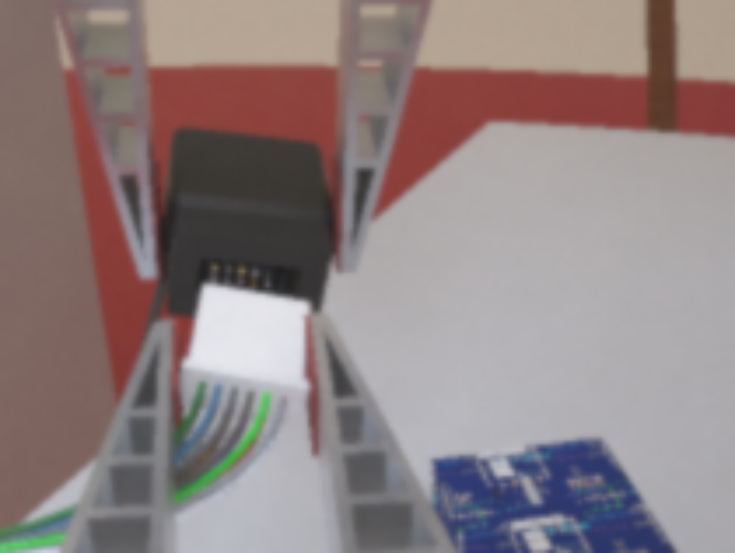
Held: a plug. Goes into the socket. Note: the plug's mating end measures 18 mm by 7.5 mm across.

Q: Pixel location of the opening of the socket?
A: (248, 282)

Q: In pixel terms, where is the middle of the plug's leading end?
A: (254, 309)

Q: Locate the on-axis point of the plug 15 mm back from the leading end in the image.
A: (245, 368)

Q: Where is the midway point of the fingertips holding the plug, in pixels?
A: (242, 356)

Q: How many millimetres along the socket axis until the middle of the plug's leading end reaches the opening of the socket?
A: 16 mm

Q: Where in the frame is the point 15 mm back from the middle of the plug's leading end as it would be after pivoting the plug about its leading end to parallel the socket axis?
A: (257, 361)

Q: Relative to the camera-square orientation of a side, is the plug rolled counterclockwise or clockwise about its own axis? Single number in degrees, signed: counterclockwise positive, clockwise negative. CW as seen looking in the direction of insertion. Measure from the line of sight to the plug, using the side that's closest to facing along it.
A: -3

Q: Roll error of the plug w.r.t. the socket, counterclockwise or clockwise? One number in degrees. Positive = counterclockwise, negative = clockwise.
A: -1

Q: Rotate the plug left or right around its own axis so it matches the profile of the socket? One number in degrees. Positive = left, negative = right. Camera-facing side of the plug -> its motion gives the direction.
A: +1

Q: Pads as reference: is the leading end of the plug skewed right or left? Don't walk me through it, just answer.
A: Right

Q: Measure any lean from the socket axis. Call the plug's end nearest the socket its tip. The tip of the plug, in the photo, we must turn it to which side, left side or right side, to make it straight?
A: left

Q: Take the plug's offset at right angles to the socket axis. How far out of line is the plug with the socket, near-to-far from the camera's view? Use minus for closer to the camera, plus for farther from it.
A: -4 mm

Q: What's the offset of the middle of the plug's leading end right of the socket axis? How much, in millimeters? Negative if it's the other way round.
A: +1

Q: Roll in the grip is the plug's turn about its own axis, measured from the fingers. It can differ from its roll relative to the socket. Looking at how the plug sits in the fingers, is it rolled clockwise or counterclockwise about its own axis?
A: Clockwise

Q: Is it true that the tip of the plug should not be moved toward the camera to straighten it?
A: Yes

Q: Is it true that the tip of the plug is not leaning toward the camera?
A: No
